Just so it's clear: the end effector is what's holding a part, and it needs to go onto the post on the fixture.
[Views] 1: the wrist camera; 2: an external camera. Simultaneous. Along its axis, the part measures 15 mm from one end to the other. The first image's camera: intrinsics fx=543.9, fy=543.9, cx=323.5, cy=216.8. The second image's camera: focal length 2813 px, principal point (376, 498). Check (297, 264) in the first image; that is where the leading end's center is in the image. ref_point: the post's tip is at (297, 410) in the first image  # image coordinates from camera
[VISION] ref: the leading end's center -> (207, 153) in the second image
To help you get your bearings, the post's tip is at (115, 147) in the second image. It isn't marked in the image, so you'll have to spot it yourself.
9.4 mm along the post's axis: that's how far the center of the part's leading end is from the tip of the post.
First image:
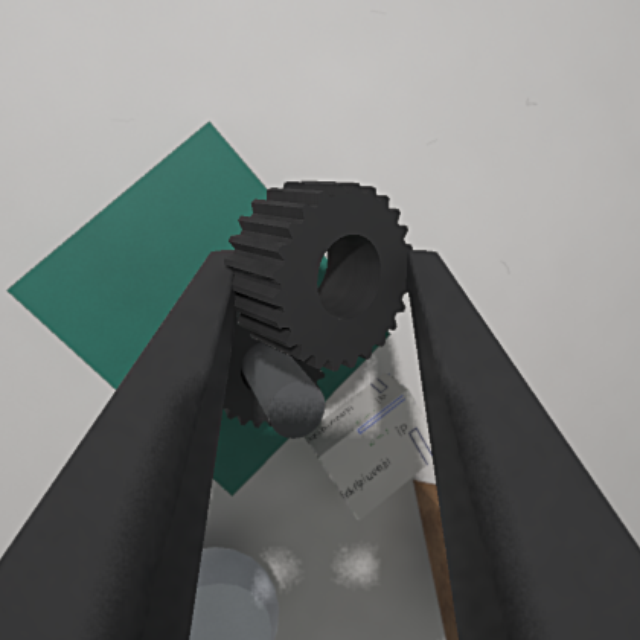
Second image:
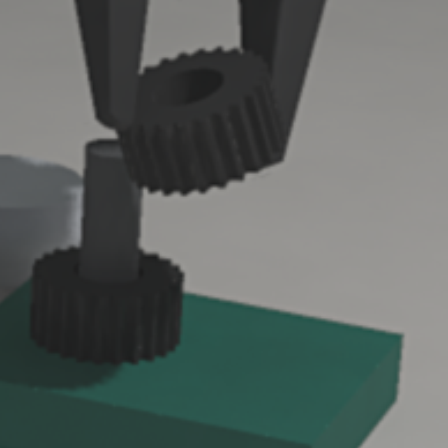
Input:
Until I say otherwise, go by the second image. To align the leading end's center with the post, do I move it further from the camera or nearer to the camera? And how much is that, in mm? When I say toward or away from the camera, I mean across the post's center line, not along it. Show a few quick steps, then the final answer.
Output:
The second image: leading end at (207, 153), post at (115, 147)
The first image: leading end at (297, 264), post at (297, 410)
Let g be the gap along the axis, d the offset away from the second image's camera, and s the offset to the right in the second image
s ≈ 19.0 mm
In the second image it looks 0.0 mm out along the axis: 0.95 g + 0.32 d - 0.01 s = 0.0
In the first image it looks 15.7 mm across the axis (right is positive): -0.88 d - 0.47 s = 15.7
Solving: g = 9.6 mm, d = -28.0 mm
Answer: 28.0 mm further

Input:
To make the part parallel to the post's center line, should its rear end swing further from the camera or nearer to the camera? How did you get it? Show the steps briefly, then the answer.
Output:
If it were straight, the part would be seen about 72° from end-on
It's seen about 63° from end-on
Its rear end leans 72 - 63 = 9° nearer to the camera, so its leading end points further from the camera
Answer: further
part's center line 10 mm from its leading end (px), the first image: (331, 272)
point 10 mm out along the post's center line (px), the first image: (311, 430)
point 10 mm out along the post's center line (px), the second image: (117, 102)
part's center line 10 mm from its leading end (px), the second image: (194, 110)
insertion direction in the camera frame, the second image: [-0.09, 0.90, 0.42]
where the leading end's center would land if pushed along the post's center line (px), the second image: (204, 197)
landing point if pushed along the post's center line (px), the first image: (285, 257)
